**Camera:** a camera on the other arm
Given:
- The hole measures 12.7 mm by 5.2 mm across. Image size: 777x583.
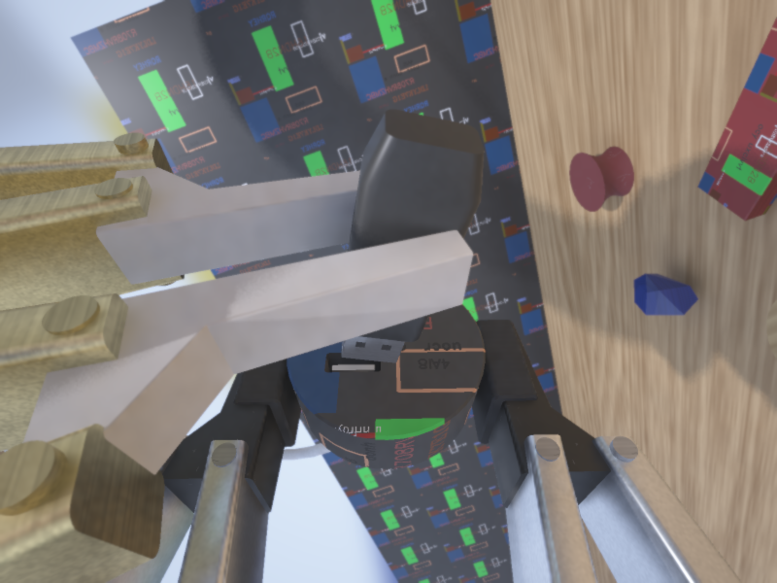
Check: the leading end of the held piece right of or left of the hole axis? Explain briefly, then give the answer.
Tip at (369, 351), hole at (353, 362)
Gap along the axis ≈ 5.6 mm
Pushed straight in, it lands at (370, 365)
Its miss has a component of 16.7 px right
Scale that way ≈ 4.4 px/mm
Offset = 16.7 / 4.4 = 3.8 mm
Final answer: Right

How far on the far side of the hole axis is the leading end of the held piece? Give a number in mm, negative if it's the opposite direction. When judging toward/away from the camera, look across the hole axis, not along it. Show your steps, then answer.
Tip at (369, 351), hole at (353, 362)
Gap along the axis ≈ 5.6 mm
Pushed straight in, it lands at (370, 365)
Its miss has a component of 5.7 px toward the camera
Scale that way ≈ 3.75 px/mm
Offset = 5.7 / 3.75 = 1.5 mm
Final answer: -1.5

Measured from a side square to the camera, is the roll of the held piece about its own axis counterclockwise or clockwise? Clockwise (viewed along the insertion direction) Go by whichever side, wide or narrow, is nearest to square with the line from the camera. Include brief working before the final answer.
Across its tip, its midline runs from (341, 348) to (396, 354)
Square to the camera, that would run from (342, 344) to (396, 359)
So it's rolled about 12° counterclockwise
Final answer: Counterclockwise

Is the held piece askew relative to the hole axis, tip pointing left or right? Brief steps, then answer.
Tip at (369, 351)
30 mm back along its center line: (399, 249)
If it were straight, that would be at (362, 244)
The difference has a component of 36.1 px right
At about 6.28 px/mm, that's 36.1 / 6.28 = 5.7 mm
Its back end leans asin(5.7 / 30) = 11° that way, so its tip points left
Final answer: Left

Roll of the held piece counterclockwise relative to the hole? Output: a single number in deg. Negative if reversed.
-1

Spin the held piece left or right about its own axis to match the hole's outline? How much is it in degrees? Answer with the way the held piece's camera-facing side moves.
Right, 1 degree

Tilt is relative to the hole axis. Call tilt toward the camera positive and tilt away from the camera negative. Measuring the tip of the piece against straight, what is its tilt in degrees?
-3°

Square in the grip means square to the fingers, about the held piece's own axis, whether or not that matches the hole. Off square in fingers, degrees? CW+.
+17°

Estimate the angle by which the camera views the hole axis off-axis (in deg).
33 degrees

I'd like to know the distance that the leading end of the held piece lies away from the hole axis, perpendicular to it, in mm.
4.1 mm
